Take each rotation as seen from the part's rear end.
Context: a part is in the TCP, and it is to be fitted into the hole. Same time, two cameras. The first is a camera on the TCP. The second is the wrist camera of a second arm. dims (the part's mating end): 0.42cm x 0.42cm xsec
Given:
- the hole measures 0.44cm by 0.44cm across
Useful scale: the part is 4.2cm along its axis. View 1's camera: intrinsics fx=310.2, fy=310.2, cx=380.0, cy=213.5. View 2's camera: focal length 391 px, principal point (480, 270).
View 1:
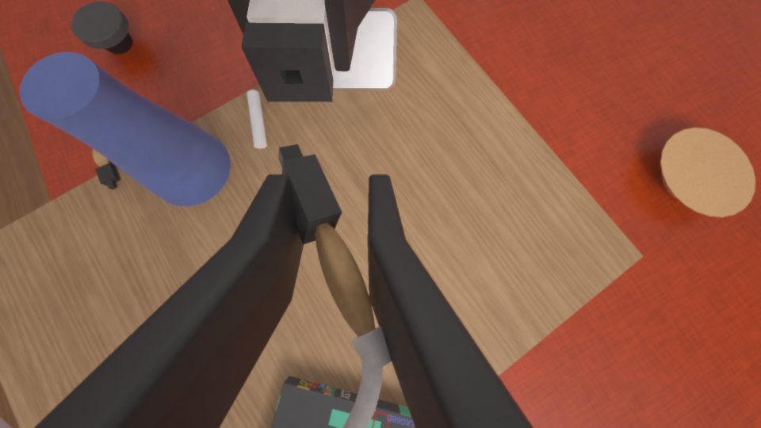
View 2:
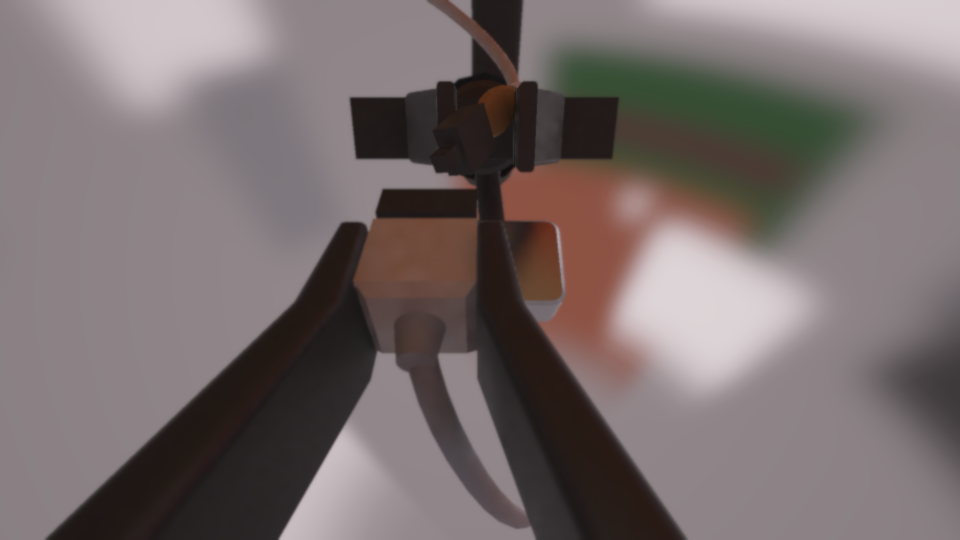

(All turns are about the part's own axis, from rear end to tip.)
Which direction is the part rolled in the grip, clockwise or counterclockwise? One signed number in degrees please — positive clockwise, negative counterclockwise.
18

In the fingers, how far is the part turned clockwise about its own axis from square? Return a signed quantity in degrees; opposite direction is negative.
18
